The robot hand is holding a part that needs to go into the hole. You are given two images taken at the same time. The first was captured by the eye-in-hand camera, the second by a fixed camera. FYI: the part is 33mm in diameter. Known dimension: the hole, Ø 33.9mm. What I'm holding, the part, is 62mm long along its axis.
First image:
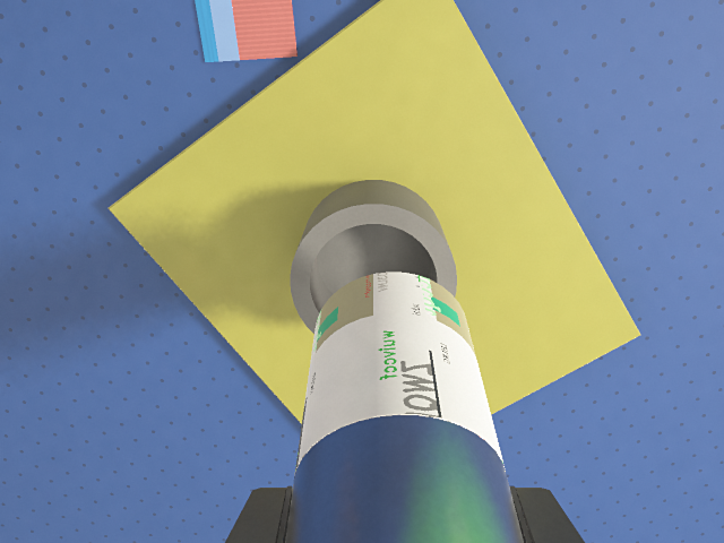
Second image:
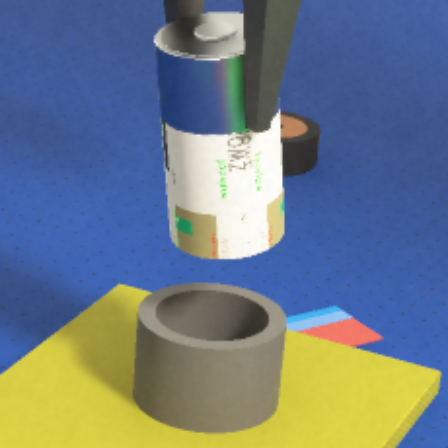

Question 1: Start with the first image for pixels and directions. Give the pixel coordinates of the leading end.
[391, 335]
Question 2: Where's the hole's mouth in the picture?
[373, 285]
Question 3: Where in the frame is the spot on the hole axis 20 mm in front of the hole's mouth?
[373, 319]
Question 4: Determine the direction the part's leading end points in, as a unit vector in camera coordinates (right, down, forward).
[0.00, -0.52, 0.85]
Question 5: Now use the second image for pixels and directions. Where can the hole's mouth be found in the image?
[212, 314]
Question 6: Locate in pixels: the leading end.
[227, 232]
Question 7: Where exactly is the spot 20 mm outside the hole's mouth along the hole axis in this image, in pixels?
[217, 253]
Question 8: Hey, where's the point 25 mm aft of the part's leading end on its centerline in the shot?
[222, 154]
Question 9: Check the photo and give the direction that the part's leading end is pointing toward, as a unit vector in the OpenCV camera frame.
[0.05, 0.86, 0.51]
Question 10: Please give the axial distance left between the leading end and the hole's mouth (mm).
28
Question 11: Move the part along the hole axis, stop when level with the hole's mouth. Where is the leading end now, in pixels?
[219, 320]
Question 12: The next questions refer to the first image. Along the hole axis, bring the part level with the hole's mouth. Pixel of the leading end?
[387, 283]
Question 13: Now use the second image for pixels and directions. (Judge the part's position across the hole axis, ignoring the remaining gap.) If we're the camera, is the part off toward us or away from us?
toward us
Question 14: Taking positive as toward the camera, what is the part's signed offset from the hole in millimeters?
+3 mm
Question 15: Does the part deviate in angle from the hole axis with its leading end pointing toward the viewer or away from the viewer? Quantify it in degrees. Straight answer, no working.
5° away
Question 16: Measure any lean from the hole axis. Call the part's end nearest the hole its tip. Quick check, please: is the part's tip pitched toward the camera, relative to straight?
No
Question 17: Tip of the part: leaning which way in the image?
Right
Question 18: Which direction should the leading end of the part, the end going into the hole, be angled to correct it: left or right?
left
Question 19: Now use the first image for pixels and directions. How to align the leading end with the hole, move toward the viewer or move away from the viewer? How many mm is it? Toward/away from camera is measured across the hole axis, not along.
0 mm
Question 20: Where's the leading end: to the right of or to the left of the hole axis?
right
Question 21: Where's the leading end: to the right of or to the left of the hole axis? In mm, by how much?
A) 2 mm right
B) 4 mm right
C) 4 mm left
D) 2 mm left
B
